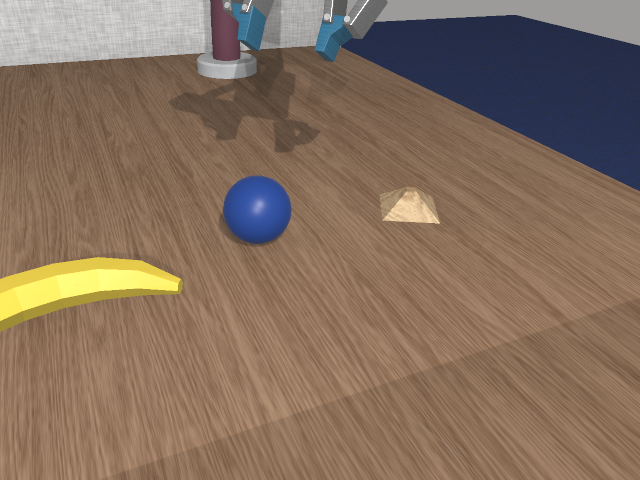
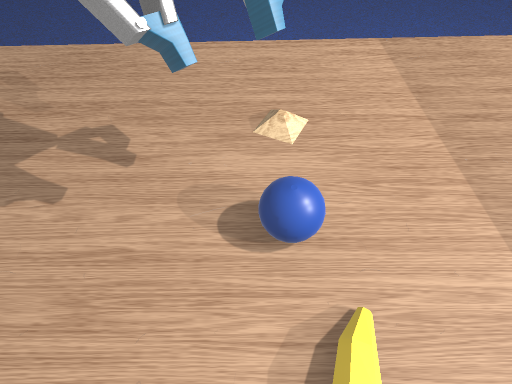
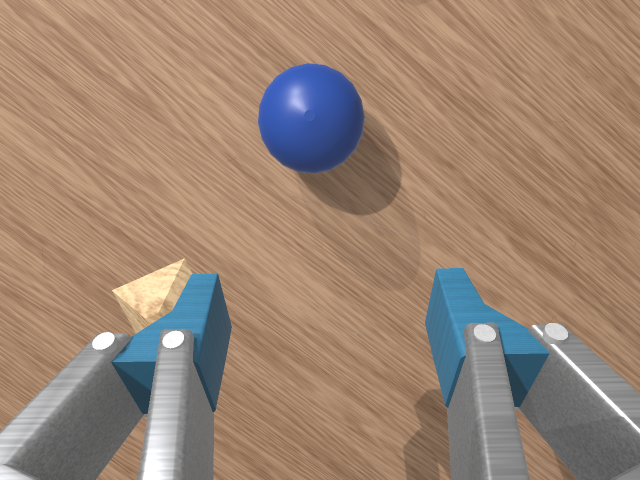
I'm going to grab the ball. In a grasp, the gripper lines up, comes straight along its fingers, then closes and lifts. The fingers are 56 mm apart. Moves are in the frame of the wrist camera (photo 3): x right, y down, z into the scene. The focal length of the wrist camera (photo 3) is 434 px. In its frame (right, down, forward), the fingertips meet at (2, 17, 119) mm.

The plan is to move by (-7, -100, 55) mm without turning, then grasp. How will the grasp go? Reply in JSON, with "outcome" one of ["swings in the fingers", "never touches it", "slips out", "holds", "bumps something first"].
{"outcome": "never touches it"}

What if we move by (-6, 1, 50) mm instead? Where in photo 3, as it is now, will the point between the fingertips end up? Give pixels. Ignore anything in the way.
(309, 285)

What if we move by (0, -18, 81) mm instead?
(324, 236)
